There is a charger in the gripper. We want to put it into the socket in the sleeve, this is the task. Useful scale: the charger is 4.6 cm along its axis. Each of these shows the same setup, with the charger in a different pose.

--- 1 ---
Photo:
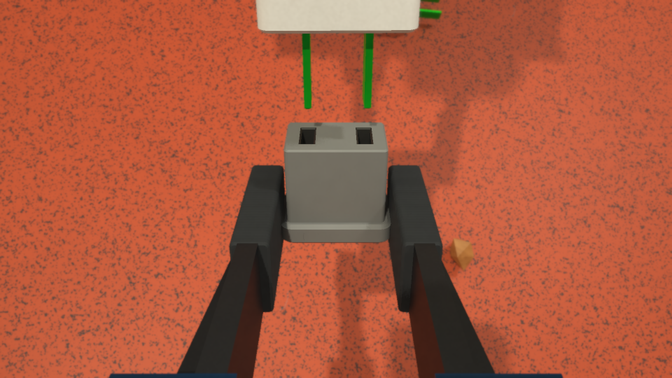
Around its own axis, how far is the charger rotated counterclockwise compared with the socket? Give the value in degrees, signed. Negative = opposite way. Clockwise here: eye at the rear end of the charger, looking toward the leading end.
1

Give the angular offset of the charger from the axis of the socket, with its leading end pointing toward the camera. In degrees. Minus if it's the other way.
0

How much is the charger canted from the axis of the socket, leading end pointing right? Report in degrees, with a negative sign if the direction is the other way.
0

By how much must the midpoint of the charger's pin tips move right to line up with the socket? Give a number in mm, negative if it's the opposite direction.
0

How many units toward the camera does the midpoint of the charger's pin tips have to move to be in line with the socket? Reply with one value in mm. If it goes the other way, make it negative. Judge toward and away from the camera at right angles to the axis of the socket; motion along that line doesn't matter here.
0

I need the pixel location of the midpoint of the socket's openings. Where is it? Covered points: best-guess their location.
(335, 135)

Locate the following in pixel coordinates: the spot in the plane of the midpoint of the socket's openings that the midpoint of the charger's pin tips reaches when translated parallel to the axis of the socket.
(337, 135)

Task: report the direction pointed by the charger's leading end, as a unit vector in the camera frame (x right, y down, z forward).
[0.00, 0.85, 0.52]

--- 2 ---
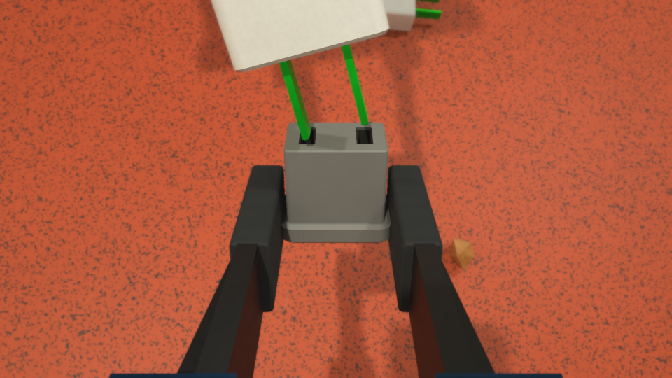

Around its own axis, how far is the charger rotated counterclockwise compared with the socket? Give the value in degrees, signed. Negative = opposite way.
0

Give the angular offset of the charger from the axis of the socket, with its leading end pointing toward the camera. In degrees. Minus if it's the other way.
8

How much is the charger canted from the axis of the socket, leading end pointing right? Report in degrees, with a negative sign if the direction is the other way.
15

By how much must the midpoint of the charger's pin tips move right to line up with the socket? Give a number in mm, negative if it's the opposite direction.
0

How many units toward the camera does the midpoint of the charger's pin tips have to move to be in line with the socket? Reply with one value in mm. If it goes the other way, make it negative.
-5

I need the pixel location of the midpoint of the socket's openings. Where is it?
(335, 135)

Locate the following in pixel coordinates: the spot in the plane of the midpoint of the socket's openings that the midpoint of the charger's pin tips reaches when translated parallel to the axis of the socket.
(336, 146)

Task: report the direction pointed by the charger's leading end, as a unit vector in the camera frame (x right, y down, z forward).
[0.26, 0.89, 0.39]

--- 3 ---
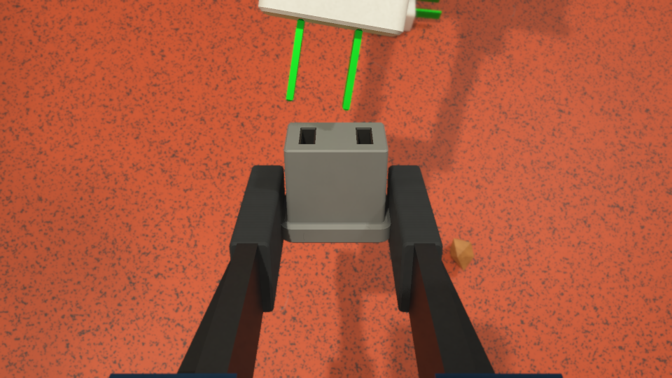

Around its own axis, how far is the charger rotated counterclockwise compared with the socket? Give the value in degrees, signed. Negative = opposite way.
0

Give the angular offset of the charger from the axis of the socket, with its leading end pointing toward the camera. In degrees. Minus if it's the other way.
18

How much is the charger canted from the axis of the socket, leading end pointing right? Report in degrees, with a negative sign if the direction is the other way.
-10

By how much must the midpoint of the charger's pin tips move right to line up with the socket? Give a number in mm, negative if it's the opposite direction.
4

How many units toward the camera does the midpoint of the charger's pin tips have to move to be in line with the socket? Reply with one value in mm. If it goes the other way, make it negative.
5

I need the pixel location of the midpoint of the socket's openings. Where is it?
(335, 135)

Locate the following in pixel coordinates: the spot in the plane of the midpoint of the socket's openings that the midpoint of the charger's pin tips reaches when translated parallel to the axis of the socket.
(318, 126)

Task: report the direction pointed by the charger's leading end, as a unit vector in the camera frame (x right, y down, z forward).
[-0.16, 0.96, 0.23]

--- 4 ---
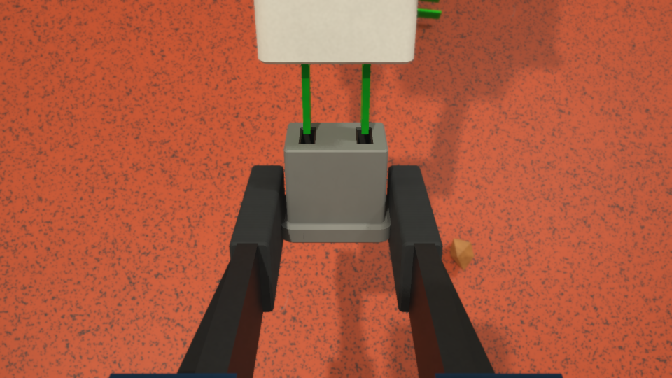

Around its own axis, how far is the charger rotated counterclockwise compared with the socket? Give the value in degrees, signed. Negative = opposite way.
0

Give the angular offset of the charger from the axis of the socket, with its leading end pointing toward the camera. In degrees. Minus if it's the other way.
0

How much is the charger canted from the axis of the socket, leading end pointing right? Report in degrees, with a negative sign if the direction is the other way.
0

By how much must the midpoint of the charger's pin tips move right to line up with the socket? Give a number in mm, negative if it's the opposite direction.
0

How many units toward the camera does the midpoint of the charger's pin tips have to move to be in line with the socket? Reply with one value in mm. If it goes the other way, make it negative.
0

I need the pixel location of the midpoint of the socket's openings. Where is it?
(335, 135)

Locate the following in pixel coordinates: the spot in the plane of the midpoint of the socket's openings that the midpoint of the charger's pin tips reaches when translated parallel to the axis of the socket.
(335, 135)

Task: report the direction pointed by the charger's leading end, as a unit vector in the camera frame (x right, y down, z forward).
[0.00, 0.85, 0.52]
